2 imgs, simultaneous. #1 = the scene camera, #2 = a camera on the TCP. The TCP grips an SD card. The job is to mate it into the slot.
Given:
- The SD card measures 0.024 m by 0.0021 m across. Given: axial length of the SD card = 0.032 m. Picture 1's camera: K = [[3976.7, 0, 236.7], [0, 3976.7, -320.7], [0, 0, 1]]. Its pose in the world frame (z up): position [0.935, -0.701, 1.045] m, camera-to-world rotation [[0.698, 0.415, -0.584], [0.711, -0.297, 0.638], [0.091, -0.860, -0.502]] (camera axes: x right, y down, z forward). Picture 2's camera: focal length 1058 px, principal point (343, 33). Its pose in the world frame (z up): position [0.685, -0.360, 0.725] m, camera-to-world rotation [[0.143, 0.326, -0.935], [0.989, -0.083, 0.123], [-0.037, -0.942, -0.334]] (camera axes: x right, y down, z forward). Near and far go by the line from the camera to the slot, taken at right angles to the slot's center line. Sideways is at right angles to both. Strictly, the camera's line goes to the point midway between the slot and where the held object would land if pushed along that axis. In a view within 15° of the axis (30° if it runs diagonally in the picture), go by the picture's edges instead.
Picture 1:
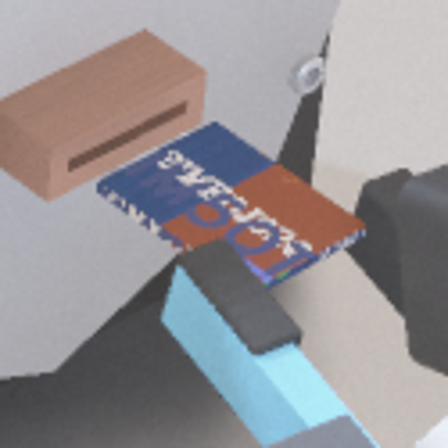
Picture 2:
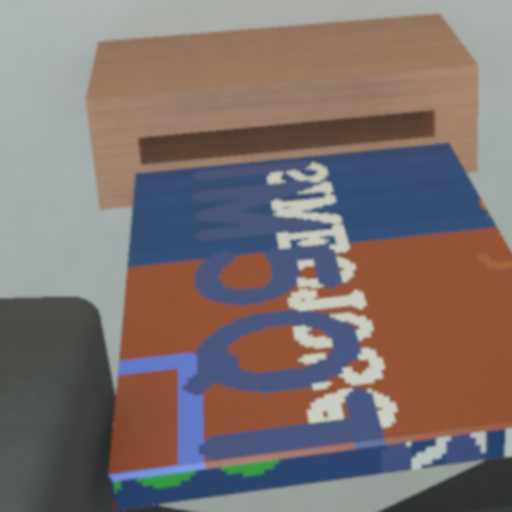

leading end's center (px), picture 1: (155, 155)
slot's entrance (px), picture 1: (128, 136)
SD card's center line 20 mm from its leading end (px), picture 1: (250, 221)
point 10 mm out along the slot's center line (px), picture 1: (174, 168)
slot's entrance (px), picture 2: (289, 137)
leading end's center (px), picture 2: (295, 168)
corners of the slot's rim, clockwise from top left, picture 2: (137, 137), (435, 109), (435, 136), (140, 165)
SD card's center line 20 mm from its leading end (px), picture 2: (330, 319)
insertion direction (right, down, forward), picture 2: [-0.14, -0.33, 0.93]
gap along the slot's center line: 6.0 mm
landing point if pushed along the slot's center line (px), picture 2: (288, 135)
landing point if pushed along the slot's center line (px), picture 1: (127, 135)
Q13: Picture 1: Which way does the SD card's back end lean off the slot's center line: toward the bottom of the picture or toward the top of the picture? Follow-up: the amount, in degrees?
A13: 0°
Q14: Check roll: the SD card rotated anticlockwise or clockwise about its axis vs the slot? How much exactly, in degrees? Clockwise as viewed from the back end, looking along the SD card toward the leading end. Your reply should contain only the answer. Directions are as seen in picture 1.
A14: 0°
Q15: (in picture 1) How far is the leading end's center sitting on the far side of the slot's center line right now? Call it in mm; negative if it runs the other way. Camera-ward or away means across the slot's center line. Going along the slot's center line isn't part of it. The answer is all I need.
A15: -0.2
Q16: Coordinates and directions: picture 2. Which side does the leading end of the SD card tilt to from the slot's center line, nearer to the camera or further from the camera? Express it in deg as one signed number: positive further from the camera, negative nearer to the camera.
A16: 0
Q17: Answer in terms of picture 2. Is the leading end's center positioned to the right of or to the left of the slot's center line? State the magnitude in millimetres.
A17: 0.1 mm left
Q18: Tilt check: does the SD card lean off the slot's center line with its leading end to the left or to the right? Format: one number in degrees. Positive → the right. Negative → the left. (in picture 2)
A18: 0
